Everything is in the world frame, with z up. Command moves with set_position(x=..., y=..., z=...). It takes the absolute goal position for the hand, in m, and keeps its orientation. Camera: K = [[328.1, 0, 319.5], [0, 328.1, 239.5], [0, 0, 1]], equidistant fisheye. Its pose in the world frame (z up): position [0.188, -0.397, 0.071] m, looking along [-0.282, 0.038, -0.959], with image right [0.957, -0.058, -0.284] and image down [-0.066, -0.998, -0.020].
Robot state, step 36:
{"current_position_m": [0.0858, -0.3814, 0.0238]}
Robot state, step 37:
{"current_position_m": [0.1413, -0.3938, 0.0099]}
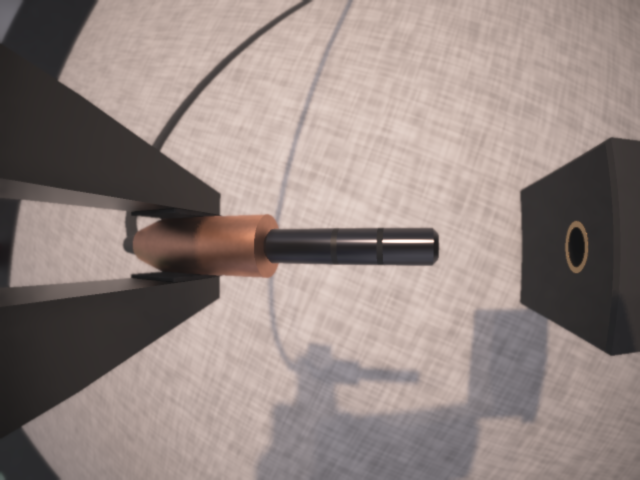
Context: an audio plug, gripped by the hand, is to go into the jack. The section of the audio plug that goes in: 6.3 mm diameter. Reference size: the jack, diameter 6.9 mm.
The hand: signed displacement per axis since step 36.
[0.0555, -0.0124, -0.0139]

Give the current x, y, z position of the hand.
[0.1413, -0.3938, 0.0099]

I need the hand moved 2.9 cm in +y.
set_position(x=0.1413, y=-0.3648, z=0.0099)
